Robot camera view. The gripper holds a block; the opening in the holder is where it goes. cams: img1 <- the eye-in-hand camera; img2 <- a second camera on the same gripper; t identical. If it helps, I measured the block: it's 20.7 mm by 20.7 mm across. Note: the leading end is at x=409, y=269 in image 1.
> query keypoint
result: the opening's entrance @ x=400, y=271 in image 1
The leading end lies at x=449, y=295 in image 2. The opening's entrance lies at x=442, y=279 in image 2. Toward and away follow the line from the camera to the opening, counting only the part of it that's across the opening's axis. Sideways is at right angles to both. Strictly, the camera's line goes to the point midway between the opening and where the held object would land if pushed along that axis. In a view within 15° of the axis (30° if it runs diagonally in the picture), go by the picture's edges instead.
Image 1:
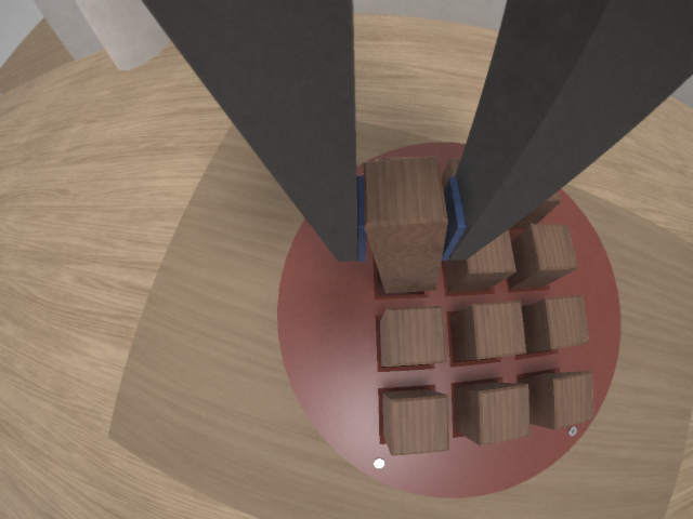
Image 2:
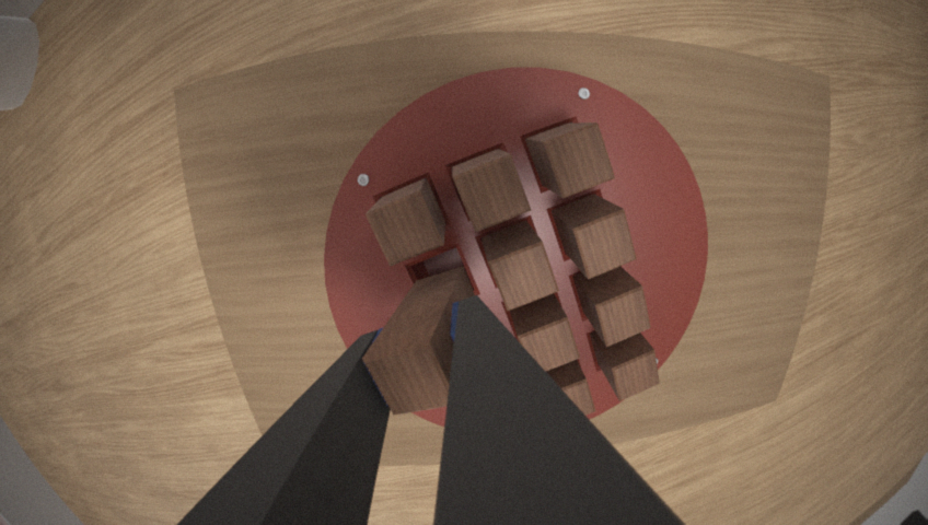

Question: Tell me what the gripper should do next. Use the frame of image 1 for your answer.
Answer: Tilt the block's tail end 10.1 degrees right, pivoting on its leading end. Move the block 3 mm left and 2 mm to the far side. Then slide it straight in.

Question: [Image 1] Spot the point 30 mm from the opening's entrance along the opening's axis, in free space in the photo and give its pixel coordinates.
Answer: x=410, y=248

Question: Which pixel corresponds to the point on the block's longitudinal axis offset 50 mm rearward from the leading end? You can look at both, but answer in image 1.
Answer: x=404, y=208

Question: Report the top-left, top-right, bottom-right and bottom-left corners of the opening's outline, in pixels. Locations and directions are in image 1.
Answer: x=376, y=250, x=421, y=249, x=425, y=293, x=378, y=295

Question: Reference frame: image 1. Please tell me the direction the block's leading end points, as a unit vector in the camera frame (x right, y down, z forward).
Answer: [0.19, 0.37, 0.91]

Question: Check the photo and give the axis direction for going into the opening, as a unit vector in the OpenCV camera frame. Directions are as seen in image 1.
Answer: [0.02, 0.32, 0.95]

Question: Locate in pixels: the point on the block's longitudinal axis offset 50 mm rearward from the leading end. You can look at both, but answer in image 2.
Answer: x=418, y=363

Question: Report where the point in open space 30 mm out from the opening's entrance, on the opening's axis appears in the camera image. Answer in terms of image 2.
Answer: x=441, y=310

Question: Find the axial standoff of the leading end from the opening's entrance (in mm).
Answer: 13 mm

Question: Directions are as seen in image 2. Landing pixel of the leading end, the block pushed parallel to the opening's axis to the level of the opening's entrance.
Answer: x=449, y=283

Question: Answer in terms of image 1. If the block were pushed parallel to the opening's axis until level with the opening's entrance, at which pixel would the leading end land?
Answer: x=405, y=277
